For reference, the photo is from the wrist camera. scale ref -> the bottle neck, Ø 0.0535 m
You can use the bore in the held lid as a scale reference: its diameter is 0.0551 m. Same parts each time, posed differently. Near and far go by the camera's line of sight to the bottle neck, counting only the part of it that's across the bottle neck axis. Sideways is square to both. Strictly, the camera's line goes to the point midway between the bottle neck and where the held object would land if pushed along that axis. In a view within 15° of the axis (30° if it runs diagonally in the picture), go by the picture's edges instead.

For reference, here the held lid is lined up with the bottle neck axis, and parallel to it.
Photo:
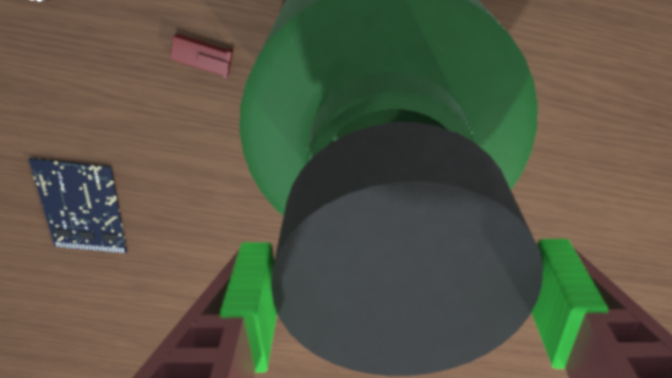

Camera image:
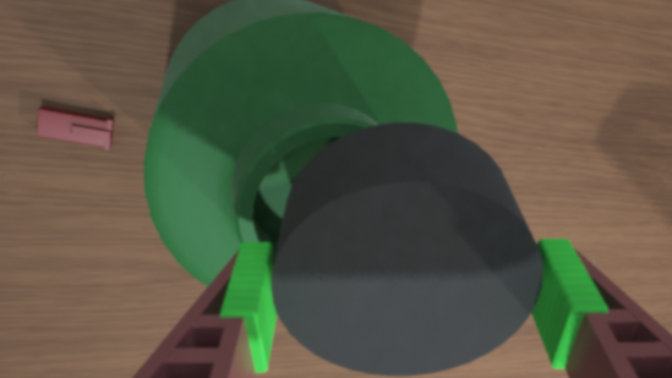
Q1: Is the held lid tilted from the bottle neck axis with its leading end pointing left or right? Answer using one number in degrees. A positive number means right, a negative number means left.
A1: 18.5
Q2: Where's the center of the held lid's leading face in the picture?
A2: (397, 224)

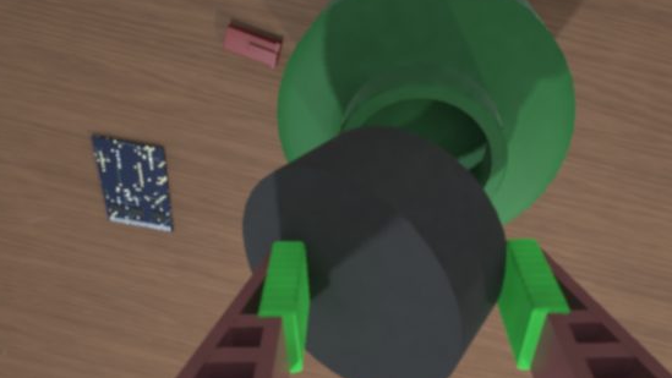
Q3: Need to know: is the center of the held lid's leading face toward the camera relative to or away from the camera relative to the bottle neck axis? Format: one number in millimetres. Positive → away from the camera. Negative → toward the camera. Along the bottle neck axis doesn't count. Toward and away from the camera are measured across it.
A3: 3
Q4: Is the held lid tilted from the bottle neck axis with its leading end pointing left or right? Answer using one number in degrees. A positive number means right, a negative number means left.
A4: 27.8
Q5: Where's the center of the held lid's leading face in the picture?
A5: (396, 234)
